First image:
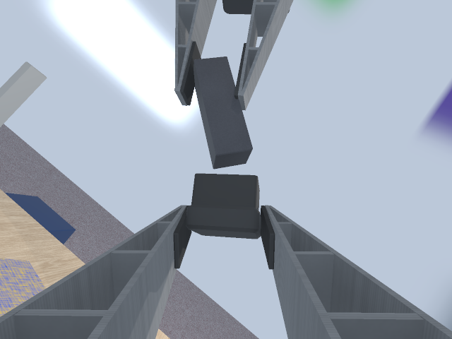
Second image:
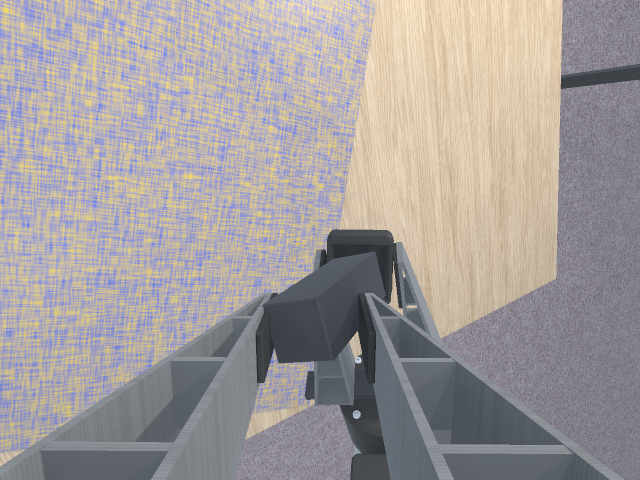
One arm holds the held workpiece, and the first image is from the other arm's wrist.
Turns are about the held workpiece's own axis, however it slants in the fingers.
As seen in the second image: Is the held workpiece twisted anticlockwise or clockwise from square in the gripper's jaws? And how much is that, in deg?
Anticlockwise, 15°
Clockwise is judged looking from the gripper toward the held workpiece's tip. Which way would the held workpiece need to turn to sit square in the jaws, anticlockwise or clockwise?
Clockwise
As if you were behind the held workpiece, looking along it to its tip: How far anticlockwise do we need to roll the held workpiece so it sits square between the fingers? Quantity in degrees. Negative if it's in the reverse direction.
-15
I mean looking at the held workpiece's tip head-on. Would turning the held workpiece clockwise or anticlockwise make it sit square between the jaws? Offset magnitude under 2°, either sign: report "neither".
Anticlockwise
